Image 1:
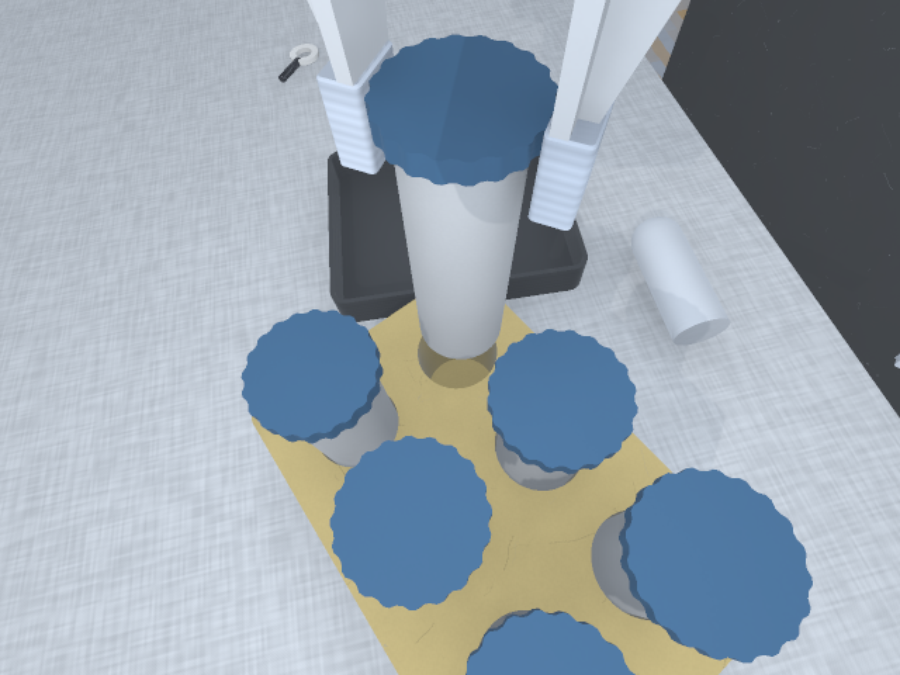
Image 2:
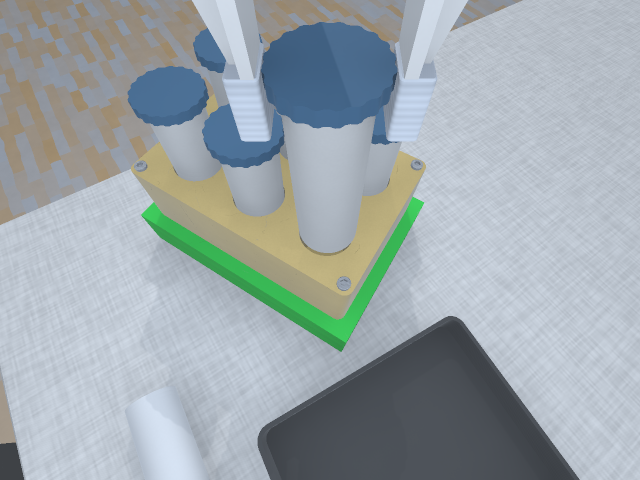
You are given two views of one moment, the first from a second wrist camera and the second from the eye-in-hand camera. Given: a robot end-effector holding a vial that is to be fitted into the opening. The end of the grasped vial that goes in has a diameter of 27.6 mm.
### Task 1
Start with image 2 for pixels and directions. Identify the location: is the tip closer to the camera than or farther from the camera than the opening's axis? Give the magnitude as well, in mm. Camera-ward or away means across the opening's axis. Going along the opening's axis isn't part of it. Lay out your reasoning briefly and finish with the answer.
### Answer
Image 2: tip at [327, 227], opening at [326, 231]
Image 1: tip at [460, 323], opening at [457, 351]
Let g be the gap along the axis, d the offset away from image 2's camera, and s the offset to the right in image 2
s ≈ 0.5 mm
In image 2 it looks 1.5 mm out along the axis: 0.49 g + 0.87 d = 1.5
In image 1 it looks 9.2 mm out along the axis: 0.43 g - 0.77 d + 0.47 s = 9.2
Solving: g = 11.9 mm, d = -5.0 mm
So: closer, 5.0 mm
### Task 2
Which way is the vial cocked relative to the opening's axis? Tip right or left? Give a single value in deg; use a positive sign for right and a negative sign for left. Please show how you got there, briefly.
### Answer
Tip at [327, 227]
50 mm back along its center line: [328, 158]
If it were straight, that would be at [334, 156]
The difference has a component of 5.9 px left
At about 2.87 px/mm, that's 5.9 / 2.87 = 2.1 mm
Its tail end leans asin(2.1 / 50) = 2° that way, so its tip points right
So: 2
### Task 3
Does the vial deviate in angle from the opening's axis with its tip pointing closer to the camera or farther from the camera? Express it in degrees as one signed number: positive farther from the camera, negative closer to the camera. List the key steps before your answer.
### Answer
Tip at [327, 227]
50 mm back along its center line: [328, 158]
If it were straight, that would be at [334, 156]
The difference has a component of 2.1 px closer to the camera
At about 2.2 px/mm, that's 2.1 / 2.2 = 1.0 mm
Its tail end leans asin(1.0 / 50) = 1° that way, so its tip points farther from the camera
So: 1
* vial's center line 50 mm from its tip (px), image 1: [460, 226]
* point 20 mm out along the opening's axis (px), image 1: [454, 324]
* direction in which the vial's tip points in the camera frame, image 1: [0.02, 0.45, 0.89]
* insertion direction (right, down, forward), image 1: [0.06, 0.45, 0.89]
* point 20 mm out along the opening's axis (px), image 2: [328, 210]
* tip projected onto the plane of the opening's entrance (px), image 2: [326, 239]
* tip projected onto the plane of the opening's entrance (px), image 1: [461, 339]
